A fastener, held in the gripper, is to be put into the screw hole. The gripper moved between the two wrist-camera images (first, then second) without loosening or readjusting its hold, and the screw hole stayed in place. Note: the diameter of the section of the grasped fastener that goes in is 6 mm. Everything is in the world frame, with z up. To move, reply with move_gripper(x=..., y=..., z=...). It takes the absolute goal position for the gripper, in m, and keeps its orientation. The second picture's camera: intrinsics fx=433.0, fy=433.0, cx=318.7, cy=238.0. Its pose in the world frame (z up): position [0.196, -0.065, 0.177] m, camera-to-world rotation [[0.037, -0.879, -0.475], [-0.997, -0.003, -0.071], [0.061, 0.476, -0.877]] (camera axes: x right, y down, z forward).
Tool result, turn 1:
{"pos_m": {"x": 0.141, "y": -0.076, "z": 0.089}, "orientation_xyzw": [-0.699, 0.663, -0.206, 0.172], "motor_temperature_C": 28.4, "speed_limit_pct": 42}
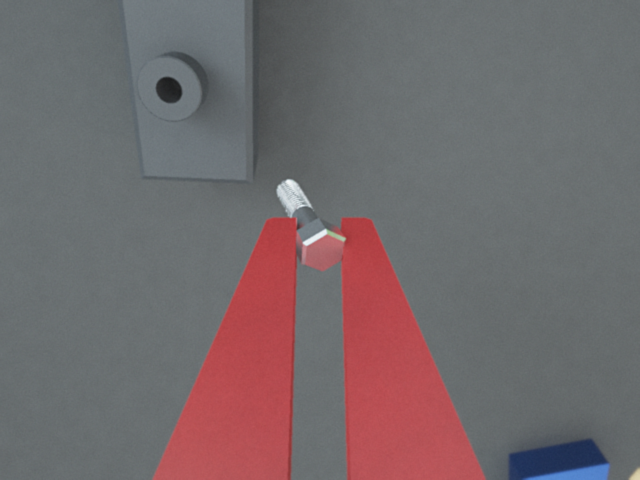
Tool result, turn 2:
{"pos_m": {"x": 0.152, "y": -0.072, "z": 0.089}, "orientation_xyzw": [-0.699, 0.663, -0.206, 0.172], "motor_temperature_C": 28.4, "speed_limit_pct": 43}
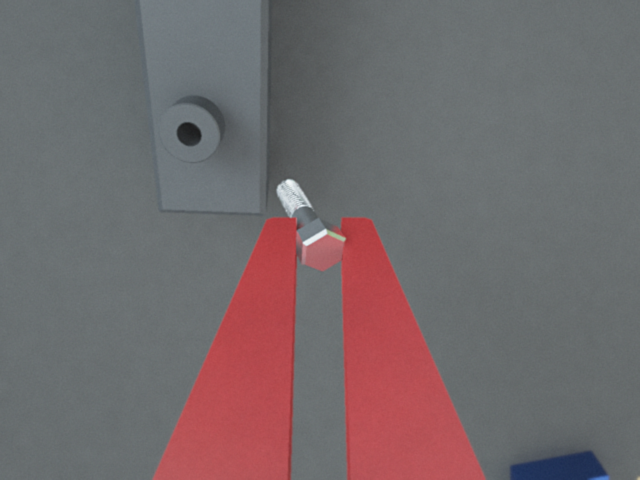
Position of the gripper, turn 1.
{"x": 0.141, "y": -0.076, "z": 0.089}
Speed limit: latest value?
43%
